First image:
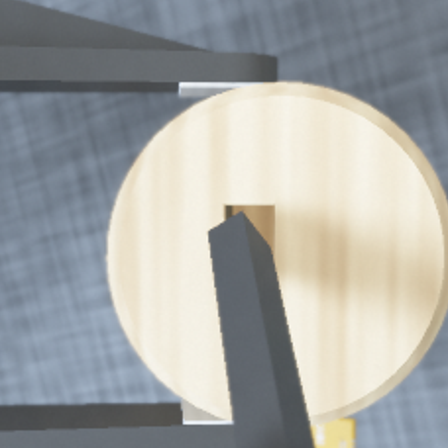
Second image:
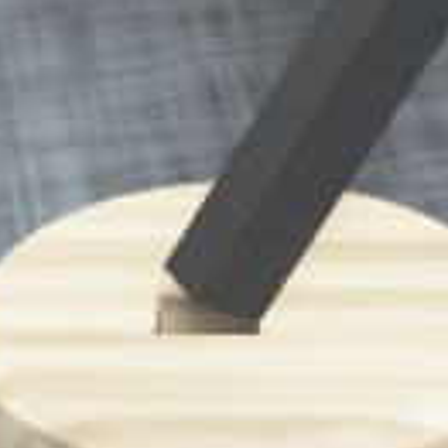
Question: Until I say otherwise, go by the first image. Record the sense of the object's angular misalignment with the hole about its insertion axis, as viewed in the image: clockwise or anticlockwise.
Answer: anticlockwise

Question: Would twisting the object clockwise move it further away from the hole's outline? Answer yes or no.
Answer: No

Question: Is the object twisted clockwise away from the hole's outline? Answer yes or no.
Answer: No

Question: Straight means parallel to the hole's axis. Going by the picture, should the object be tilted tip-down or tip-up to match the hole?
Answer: tip-down

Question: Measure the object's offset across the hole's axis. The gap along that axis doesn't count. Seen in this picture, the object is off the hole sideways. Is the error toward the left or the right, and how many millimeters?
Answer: Toward the left, 1.3 mm

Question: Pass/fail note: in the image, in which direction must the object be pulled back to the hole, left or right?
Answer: Right

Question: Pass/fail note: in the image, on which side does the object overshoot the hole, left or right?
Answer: Left

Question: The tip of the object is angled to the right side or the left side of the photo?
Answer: It is angled to the left side.

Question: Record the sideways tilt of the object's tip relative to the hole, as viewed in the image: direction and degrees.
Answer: Left, 8°
